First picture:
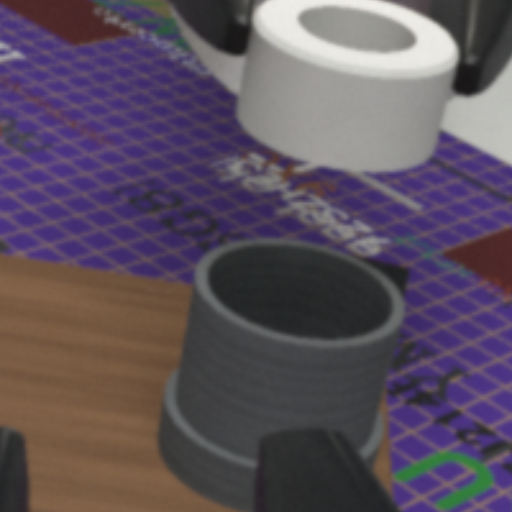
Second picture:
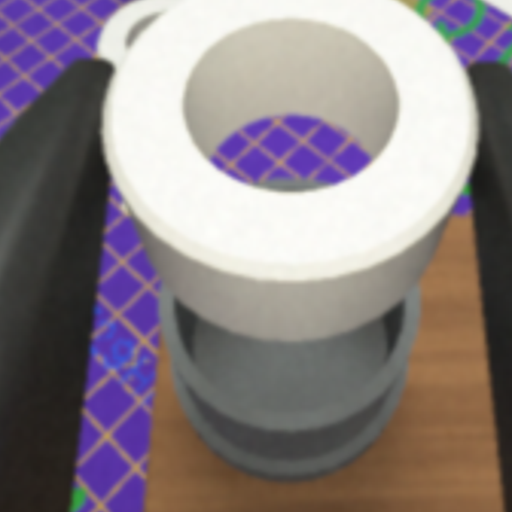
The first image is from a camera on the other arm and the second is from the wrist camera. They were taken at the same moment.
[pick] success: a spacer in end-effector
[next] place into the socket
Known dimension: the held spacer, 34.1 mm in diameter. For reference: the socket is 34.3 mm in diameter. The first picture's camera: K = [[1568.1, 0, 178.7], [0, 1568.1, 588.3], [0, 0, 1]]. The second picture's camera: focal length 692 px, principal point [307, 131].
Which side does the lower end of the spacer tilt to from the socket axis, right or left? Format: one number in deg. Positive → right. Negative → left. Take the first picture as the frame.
0

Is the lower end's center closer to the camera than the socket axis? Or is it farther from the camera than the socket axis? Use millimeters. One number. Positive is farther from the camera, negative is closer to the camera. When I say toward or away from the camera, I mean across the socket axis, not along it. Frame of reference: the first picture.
-0.1

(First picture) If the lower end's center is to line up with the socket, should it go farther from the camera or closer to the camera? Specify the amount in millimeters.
0.1 mm farther
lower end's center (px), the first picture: [335, 126]
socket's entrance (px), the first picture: [300, 289]
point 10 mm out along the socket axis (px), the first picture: [311, 240]
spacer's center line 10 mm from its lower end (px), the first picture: [348, 68]
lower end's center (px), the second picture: [291, 187]
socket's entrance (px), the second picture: [290, 290]
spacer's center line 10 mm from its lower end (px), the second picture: [291, 137]
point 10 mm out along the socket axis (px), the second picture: [290, 264]
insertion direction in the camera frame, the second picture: [-0.02, 0.55, 0.83]
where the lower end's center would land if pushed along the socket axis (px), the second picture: [290, 290]
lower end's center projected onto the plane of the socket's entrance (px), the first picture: [300, 290]
